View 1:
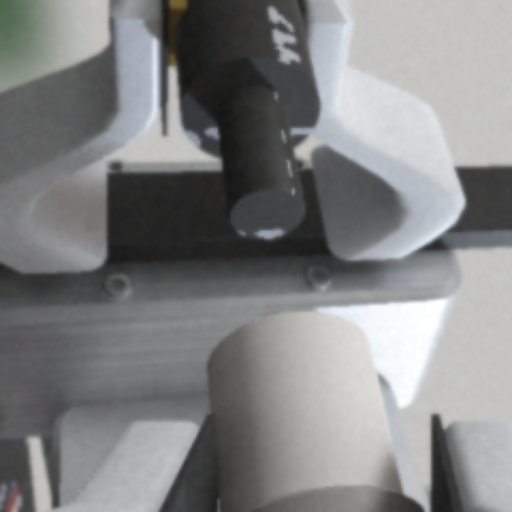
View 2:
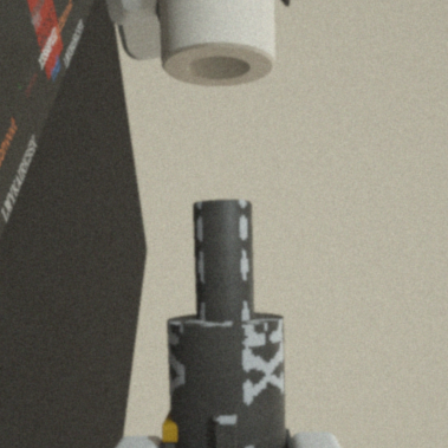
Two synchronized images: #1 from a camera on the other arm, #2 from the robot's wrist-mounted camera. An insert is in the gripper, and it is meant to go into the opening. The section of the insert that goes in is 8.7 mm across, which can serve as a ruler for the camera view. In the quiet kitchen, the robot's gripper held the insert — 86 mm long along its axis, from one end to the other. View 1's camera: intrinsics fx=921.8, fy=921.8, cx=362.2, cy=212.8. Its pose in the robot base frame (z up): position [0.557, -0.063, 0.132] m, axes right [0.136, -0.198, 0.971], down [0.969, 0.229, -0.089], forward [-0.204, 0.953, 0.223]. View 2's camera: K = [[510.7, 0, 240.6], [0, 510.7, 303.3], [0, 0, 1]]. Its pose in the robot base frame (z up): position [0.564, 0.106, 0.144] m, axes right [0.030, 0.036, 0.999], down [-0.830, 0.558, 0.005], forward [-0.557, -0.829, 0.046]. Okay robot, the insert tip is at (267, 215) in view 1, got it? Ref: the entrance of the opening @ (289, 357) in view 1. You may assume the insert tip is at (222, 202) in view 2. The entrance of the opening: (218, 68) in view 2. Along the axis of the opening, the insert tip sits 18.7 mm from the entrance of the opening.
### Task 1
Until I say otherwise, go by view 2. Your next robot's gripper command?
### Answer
It's lined up and straight, so guide it straight in.
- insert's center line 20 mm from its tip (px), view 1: (248, 96)
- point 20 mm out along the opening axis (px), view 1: (265, 206)
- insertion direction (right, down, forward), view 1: [0.18, 0.74, -0.65]
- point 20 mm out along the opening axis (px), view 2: (222, 211)
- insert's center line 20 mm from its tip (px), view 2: (226, 339)
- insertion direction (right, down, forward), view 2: [-0.02, -1.00, -0.09]
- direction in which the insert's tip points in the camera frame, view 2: [-0.02, -1.00, -0.09]
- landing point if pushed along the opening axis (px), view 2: (218, 68)
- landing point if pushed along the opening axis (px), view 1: (289, 357)
